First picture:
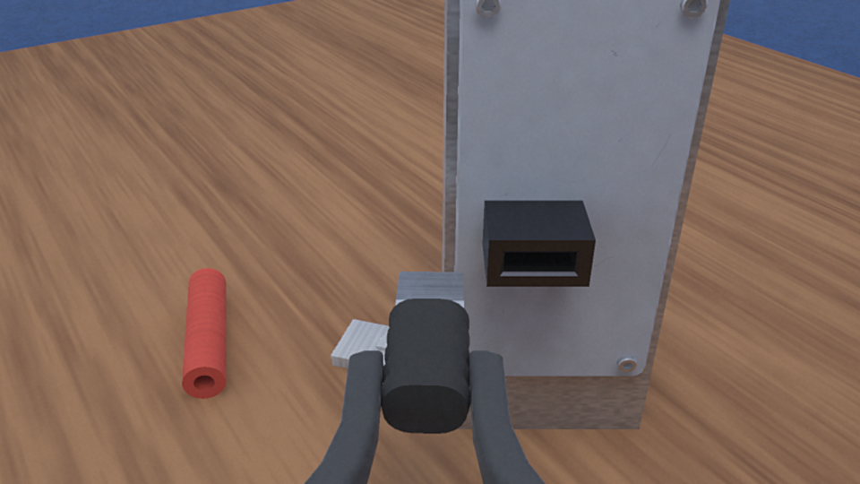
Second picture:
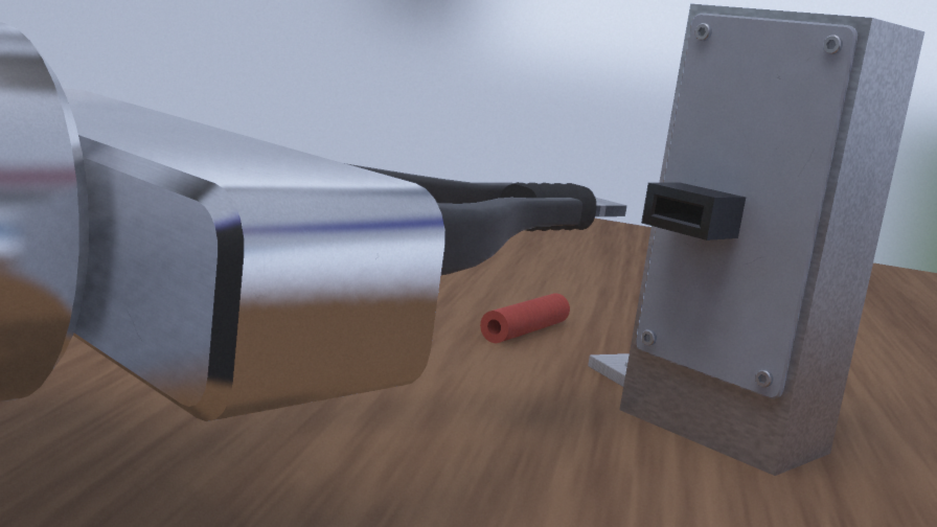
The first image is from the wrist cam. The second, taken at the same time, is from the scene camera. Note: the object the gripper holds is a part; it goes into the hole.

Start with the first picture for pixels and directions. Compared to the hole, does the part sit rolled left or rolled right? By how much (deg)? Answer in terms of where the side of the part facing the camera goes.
0°
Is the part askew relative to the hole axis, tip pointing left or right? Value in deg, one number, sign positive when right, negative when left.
+2
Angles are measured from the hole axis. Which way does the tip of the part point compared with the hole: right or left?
Right
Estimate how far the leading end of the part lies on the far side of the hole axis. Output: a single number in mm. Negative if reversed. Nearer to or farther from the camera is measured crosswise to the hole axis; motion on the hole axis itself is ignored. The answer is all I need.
+0.6
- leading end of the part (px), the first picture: (431, 277)
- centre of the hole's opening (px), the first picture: (540, 263)
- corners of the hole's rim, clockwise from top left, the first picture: (504, 254), (577, 254), (575, 273), (503, 273)
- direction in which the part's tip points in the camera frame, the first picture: [0.03, -0.55, 0.84]
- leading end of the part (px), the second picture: (609, 206)
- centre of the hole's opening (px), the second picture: (676, 210)
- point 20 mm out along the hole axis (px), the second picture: (635, 212)
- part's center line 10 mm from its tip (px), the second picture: (587, 206)
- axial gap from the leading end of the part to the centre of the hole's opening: 0.3 mm
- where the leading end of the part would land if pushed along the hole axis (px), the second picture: (609, 206)
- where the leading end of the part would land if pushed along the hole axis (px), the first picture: (431, 276)
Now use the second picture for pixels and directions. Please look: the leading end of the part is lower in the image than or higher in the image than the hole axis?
higher
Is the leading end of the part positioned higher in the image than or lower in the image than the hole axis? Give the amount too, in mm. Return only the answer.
higher, 1.9 mm
